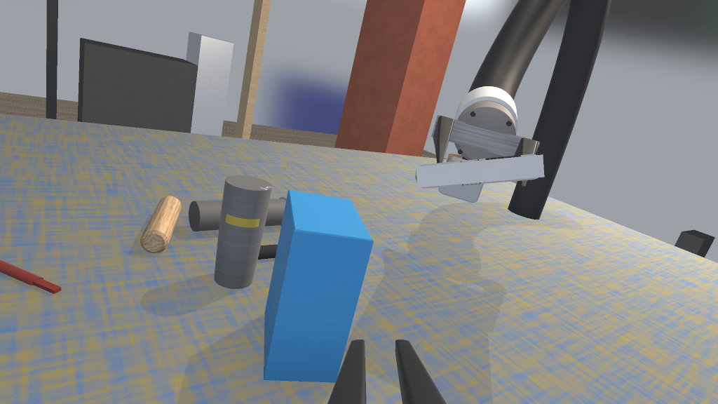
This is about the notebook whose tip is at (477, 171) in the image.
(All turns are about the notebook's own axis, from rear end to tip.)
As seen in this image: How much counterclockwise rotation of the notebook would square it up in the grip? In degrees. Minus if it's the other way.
-21
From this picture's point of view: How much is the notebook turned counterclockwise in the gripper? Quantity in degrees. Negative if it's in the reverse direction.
21
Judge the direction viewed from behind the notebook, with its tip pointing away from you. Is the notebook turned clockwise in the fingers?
Yes
